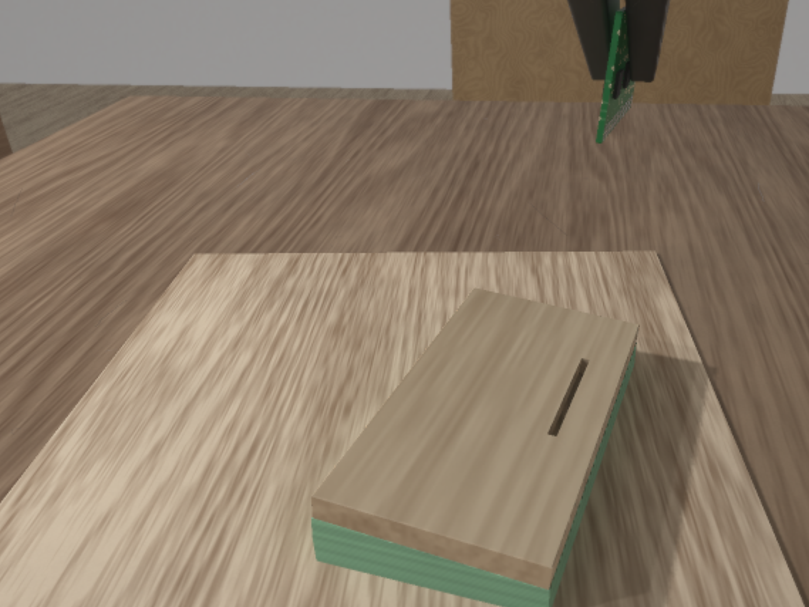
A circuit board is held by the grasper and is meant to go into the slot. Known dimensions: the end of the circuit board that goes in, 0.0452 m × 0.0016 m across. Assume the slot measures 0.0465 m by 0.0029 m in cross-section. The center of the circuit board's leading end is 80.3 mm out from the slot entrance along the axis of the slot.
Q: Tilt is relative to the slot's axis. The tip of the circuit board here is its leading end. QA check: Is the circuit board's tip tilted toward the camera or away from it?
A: The tip is tilted 2° toward the camera.
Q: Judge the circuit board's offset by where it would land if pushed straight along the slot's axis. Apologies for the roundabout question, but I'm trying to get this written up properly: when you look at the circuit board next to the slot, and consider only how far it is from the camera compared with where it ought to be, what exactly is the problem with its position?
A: It's too far from the camera
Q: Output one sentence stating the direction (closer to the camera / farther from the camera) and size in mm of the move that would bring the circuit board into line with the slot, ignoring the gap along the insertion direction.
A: Move it 16 mm closer to the camera.
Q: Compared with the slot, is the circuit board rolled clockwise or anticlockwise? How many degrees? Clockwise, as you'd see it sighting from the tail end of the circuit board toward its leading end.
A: 0 degrees
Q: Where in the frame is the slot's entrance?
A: [569, 394]
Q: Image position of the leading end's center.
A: [614, 124]
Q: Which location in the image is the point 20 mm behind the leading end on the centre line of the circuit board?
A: [627, 45]
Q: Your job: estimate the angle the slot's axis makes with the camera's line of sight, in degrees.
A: 56 degrees
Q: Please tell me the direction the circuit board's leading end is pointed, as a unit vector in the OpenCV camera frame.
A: [-0.08, 0.83, 0.55]
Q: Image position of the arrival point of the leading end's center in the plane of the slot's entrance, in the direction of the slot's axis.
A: [572, 368]
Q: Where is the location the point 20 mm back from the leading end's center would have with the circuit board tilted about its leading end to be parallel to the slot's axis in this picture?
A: [627, 46]
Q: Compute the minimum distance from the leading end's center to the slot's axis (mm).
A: 16 mm
